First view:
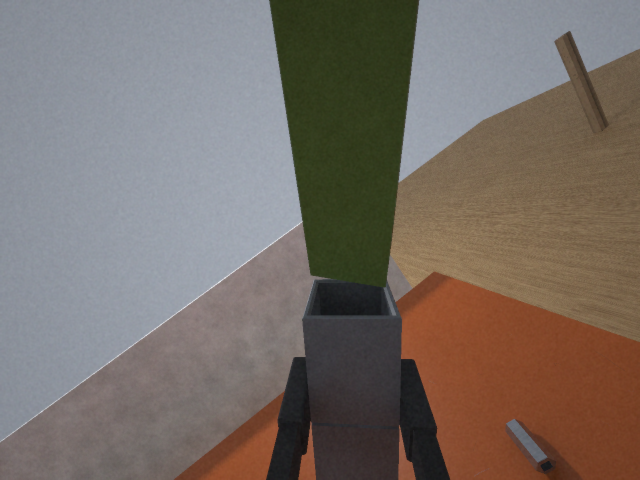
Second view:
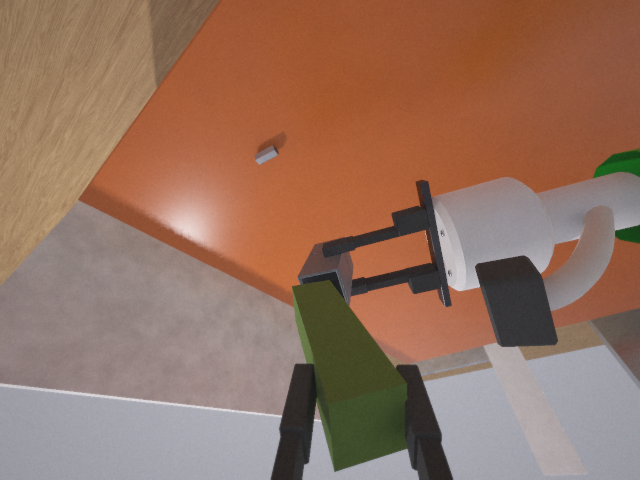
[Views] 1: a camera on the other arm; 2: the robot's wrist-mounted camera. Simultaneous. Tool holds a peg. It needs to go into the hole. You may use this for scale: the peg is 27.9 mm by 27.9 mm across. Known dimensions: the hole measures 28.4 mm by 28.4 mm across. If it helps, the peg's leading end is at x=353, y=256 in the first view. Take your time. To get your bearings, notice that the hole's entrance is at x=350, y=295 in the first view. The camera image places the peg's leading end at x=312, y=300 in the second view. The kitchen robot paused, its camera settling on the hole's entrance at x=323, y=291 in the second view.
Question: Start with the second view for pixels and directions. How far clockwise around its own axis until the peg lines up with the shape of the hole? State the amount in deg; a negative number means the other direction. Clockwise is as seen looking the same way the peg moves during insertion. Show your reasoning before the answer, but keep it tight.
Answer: Across its leading end, its midline runs from x=293, y=304 to x=330, y=297
Matched to the hole, that would run from x=294, y=308 to x=330, y=293
So it's rolled about 13° clockwise
Answer: -13
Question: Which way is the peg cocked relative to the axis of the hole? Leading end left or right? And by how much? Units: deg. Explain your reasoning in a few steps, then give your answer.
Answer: Leading end at x=312, y=300
50 mm back along its center line: x=330, y=339
If it were straight, that would be at x=295, y=350
The difference has a component of 29.8 px right
At about 1.84 px/mm, that's 29.8 / 1.84 = 16.2 mm
Its rear end leans asin(16.2 / 50) = 19° that way, so its leading end points left
Answer: 19° left
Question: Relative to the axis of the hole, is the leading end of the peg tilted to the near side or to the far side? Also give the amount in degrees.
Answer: 14° to the far side
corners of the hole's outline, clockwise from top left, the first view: x=318, y=281, x=381, y=280, x=392, y=314, x=310, y=314
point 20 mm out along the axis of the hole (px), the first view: x=348, y=247
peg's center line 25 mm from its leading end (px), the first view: x=353, y=202
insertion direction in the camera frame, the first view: [0.06, 0.97, 0.25]
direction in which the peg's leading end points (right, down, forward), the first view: [0.08, 0.79, 0.61]
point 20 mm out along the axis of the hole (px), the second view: x=319, y=306
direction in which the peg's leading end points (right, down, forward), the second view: [-0.22, -0.19, 0.96]
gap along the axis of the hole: 14.3 mm
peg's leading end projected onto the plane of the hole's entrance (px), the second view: x=316, y=290
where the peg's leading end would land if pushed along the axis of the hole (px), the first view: x=354, y=288
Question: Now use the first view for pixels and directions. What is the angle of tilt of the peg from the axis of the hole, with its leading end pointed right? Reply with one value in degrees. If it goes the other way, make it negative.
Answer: -1
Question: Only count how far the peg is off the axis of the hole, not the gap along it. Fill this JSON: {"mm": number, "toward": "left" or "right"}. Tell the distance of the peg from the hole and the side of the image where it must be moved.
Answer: {"mm": 1.9, "toward": "left"}
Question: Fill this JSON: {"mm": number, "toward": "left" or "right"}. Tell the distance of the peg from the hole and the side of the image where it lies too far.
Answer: {"mm": 1.9, "toward": "right"}
